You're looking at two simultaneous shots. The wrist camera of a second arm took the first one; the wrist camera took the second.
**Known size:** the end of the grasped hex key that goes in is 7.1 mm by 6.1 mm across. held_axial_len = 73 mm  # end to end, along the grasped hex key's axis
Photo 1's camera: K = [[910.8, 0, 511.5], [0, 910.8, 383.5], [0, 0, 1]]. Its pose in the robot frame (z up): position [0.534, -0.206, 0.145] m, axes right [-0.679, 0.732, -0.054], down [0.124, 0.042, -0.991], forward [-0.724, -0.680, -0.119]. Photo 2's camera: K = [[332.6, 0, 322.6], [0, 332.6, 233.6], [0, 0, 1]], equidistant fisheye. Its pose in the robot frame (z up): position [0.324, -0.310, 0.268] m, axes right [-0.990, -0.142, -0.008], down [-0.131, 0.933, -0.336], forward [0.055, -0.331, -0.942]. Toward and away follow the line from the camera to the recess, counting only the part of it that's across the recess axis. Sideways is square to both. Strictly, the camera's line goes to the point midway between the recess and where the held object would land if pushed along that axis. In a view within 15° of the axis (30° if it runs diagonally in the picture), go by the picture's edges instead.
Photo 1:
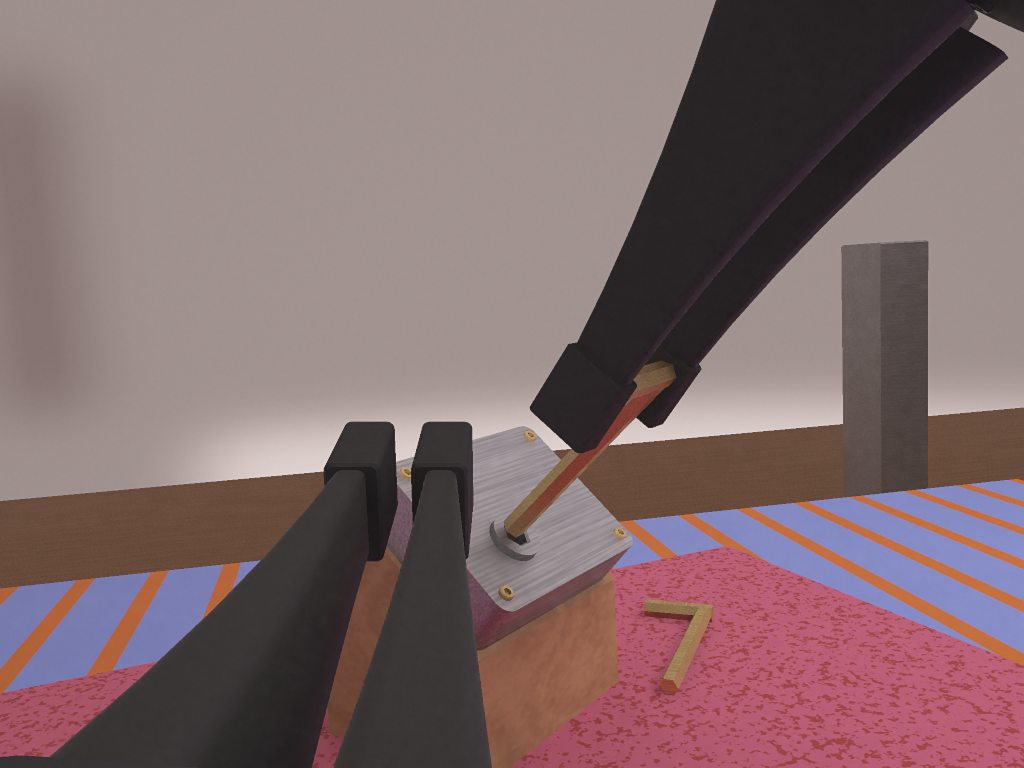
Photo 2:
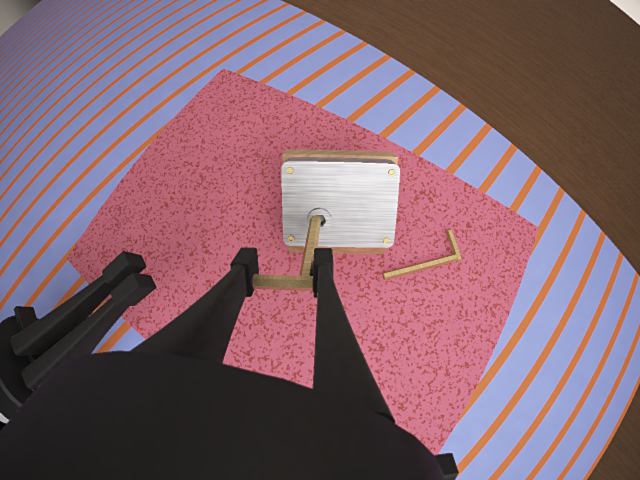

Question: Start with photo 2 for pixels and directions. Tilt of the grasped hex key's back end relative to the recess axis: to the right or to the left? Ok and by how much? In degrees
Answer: 1.0 deg left

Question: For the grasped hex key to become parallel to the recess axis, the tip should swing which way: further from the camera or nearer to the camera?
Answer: further

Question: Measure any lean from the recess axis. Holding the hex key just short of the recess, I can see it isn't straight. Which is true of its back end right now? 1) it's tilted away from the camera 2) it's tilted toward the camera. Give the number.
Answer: 1

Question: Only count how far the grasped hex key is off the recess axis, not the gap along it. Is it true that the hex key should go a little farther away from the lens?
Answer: Yes

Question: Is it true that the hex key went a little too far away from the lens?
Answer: No

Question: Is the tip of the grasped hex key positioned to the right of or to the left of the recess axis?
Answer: left

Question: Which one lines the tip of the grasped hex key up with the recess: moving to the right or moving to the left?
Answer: right
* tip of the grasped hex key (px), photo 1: (512, 528)
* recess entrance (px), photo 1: (517, 533)
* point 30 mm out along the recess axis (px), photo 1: (569, 466)
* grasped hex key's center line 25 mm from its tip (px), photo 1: (559, 478)
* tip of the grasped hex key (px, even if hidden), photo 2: (315, 219)
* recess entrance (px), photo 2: (319, 220)
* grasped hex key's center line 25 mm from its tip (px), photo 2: (312, 237)
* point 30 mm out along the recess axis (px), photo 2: (317, 238)
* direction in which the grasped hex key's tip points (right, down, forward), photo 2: [0.05, -0.46, 0.89]
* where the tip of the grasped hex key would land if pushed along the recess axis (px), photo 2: (315, 218)
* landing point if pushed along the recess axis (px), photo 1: (509, 532)

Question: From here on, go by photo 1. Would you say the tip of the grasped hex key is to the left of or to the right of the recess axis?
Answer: left

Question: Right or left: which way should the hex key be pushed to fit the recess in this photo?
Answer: It should be pushed to the right.
